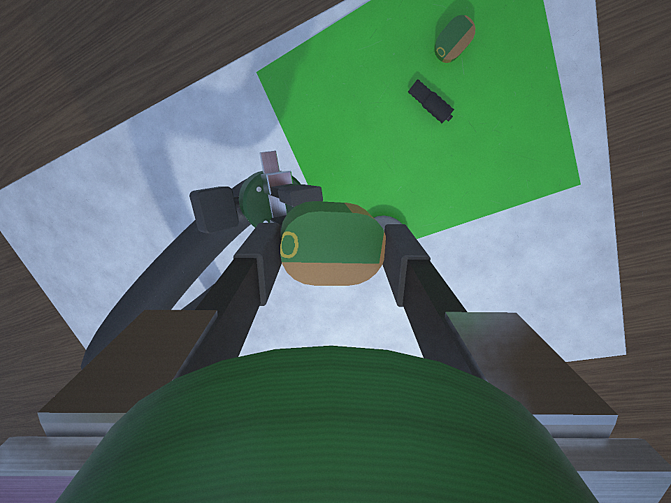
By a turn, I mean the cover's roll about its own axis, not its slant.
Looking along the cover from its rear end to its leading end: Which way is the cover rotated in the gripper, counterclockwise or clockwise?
clockwise
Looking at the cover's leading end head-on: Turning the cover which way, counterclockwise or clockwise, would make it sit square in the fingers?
clockwise
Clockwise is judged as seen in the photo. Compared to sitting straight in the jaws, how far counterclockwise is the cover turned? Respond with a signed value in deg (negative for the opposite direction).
-4
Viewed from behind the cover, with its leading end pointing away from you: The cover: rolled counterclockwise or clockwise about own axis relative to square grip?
clockwise
